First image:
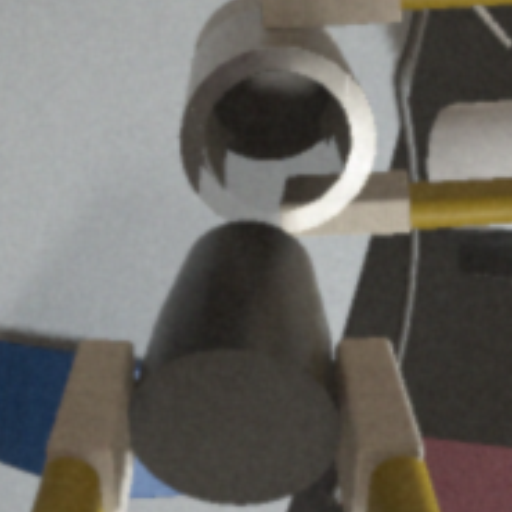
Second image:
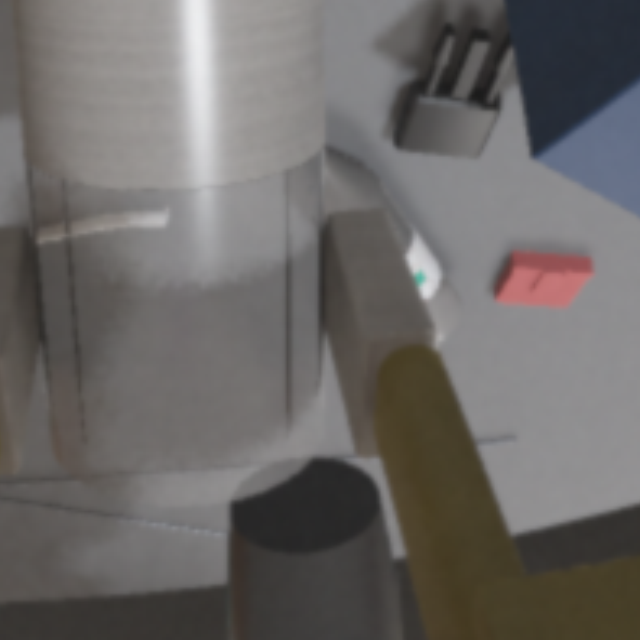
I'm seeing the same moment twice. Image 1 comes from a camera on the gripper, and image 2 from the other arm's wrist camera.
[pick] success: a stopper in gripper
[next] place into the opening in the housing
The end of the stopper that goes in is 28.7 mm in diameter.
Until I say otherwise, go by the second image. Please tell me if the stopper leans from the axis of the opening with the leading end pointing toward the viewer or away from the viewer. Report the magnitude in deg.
4.8° toward
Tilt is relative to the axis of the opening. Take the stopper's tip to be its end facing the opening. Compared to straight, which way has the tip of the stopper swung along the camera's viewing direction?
Toward the camera
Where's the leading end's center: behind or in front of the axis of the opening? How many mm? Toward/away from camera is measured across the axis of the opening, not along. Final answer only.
8.9 mm behind
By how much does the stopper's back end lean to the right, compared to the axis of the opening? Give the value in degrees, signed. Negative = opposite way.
4.9
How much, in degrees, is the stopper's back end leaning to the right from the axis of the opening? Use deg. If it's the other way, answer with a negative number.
4.9
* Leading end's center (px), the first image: (248, 277)
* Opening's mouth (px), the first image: (277, 143)
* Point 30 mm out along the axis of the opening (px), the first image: (286, 203)
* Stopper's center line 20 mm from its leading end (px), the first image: (241, 344)
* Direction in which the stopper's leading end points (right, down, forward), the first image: [0.10, -0.37, 0.92]
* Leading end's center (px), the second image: (304, 502)
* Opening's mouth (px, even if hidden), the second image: (186, 427)
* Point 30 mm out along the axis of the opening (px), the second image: (192, 587)
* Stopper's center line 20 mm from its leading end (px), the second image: (312, 589)
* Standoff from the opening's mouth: 20.3 mm
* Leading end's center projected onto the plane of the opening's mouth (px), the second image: (306, 393)
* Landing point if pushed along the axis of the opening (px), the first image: (246, 230)
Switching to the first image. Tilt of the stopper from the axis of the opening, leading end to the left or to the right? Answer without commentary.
Right
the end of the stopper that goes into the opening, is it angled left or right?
right
